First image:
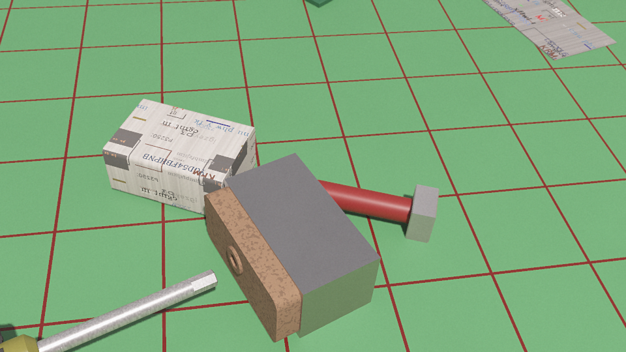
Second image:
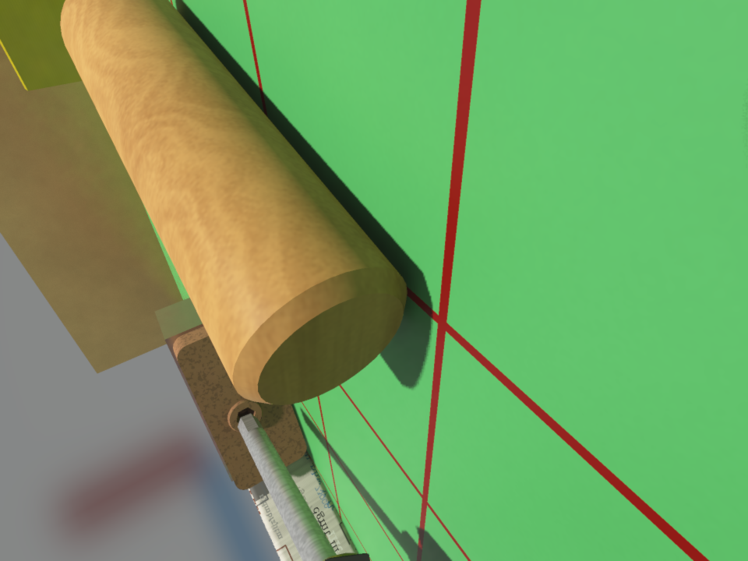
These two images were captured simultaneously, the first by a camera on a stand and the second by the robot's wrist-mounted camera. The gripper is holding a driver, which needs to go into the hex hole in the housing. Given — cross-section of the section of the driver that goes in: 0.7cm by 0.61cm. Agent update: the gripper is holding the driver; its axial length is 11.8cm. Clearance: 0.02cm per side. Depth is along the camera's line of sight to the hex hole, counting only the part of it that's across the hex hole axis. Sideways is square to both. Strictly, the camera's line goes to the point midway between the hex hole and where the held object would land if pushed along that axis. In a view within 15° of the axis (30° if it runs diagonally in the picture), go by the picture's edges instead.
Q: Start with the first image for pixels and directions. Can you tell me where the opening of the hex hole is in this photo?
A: (233, 260)
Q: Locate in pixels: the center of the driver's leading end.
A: (214, 277)
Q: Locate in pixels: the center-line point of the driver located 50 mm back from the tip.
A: (89, 330)
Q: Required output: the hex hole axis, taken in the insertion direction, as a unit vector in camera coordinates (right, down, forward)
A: [0.85, -0.34, 0.39]
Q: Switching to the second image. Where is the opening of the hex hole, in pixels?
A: (246, 416)
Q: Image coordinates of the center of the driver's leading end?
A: (247, 422)
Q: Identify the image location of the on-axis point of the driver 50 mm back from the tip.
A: (299, 520)
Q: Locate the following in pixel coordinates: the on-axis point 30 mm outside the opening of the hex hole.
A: (271, 462)
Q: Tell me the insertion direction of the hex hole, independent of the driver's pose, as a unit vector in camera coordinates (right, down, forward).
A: [-0.50, -0.22, 0.84]
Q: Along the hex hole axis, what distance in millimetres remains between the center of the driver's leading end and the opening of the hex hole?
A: 10 mm
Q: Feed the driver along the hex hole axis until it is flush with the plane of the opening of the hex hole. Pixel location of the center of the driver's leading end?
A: (239, 408)
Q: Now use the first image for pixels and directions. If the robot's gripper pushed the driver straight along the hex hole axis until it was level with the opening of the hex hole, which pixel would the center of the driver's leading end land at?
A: (237, 266)
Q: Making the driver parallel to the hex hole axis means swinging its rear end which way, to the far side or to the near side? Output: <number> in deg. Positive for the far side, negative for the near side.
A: 0
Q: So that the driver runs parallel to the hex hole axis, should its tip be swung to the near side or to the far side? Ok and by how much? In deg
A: 0°
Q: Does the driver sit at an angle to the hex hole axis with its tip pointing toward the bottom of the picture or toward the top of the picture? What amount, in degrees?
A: down, 1°
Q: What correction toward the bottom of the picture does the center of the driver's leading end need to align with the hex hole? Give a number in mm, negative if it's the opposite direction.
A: -3
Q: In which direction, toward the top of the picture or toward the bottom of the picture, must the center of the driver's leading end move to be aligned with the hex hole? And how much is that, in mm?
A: up, 3 mm
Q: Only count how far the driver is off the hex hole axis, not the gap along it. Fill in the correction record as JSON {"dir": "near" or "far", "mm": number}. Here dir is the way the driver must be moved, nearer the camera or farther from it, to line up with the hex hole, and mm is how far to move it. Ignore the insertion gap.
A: {"dir": "far", "mm": 3}
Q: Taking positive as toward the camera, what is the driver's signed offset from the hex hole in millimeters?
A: +3 mm
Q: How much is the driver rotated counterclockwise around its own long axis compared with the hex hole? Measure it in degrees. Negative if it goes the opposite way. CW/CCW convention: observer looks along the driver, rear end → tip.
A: -7
